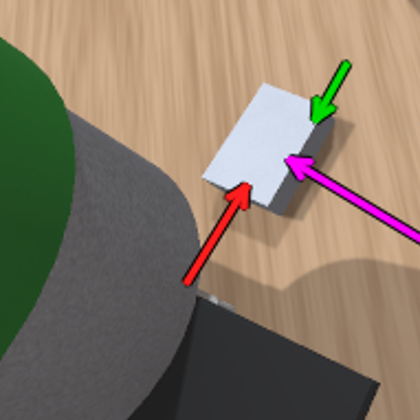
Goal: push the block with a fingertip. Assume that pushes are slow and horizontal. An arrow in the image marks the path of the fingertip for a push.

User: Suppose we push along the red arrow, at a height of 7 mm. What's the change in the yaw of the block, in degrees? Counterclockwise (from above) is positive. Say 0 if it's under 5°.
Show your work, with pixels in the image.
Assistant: The push goes from (187, 282) to (245, 187).
In the image, it goes mostly up.
The center of mass is at (272, 147).
The push's line passes through the center of mass.
Pushing up, through the center of mass, slides it with almost no turn.
Answer: 0
